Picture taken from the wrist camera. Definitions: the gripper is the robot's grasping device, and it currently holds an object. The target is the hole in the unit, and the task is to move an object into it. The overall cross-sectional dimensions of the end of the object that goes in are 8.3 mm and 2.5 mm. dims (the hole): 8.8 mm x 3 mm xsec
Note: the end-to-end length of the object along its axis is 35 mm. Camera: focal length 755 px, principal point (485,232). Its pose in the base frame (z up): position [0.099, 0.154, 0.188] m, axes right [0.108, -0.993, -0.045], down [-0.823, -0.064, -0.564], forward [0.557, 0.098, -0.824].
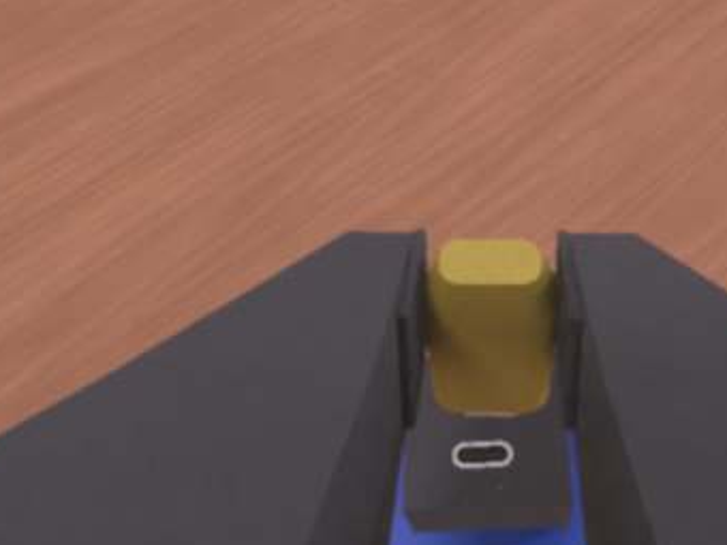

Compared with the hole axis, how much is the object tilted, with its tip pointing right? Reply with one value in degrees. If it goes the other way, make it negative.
-2

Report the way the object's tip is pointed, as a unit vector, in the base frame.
[-0.06, 0.03, -1.00]

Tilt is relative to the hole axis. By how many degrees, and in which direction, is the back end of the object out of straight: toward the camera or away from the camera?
3°, away from the camera

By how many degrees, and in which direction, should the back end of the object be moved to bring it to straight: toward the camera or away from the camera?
3°, toward the camera

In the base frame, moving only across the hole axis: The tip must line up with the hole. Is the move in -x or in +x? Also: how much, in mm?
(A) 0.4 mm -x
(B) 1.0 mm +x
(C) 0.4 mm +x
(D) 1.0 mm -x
B

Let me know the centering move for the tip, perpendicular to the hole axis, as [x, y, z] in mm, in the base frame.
[1.0, 2.5, 0.0]

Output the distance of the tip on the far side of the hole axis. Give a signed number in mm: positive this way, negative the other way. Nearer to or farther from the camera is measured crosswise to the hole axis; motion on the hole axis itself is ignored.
-1.5

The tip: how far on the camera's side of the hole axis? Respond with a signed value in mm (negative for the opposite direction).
+1.5
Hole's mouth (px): (482,454)
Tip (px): (491,408)
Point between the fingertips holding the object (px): (491,281)
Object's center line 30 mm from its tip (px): (490,289)
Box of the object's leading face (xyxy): [461, 399, 520, 417]
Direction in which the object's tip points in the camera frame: [0.01, 0.61, 0.79]
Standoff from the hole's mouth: 23.6 mm
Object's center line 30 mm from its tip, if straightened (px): (480,302)
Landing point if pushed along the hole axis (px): (496,461)
